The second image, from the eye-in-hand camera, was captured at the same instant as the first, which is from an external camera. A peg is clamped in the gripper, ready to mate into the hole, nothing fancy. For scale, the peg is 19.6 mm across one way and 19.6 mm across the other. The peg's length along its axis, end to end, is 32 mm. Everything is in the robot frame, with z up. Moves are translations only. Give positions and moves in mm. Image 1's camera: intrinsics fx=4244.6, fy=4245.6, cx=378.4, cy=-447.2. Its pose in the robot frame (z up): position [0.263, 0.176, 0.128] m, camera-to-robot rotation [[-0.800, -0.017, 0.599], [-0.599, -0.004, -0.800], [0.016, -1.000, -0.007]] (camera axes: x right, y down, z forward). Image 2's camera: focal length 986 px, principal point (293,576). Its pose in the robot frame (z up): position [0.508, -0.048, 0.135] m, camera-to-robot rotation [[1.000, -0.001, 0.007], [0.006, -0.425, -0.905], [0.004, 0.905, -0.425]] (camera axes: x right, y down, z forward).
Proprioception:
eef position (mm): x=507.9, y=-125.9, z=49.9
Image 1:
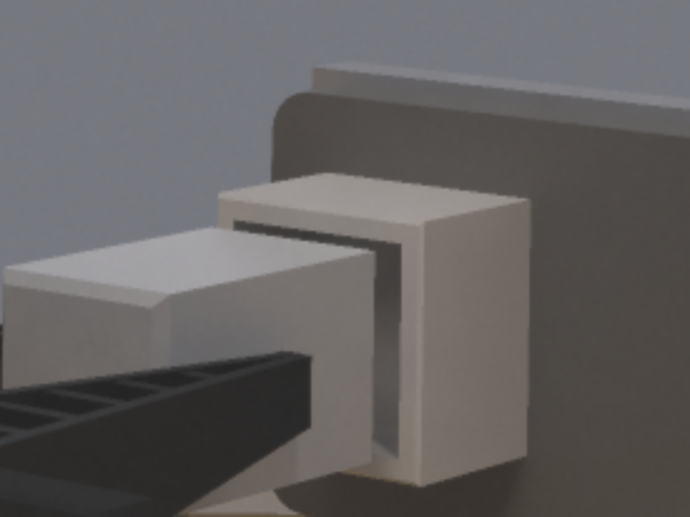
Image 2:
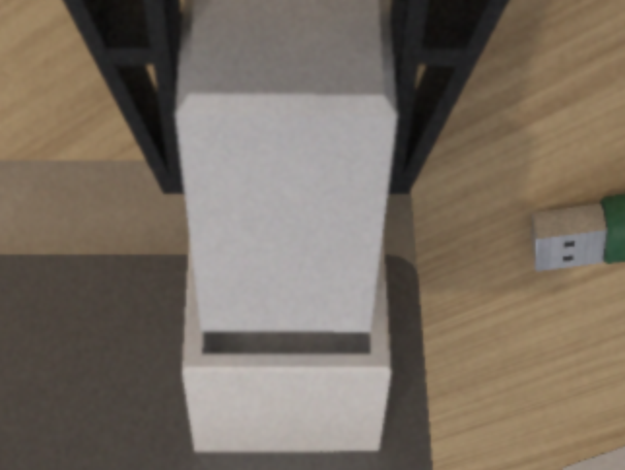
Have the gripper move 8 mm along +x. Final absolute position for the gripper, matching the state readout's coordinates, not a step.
x=515.9, y=-125.9, z=49.9
